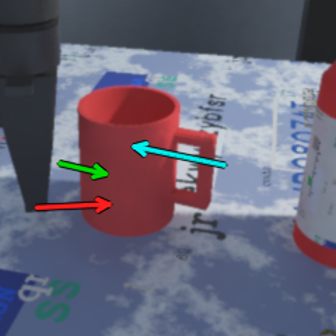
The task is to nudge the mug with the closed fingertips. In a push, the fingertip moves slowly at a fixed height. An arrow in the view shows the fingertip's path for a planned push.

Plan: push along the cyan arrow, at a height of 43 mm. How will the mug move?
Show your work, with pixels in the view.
The push goes from (224, 165) to (134, 146).
In the view, it goes mostly left.
The center of mass is at (135, 167).
The push's line passes above the center of mass.
Pushing left, above the center of mass, turns it counterclockwise.
Answer: It slides, and turns counterclockwise by about 40° (seen from above).
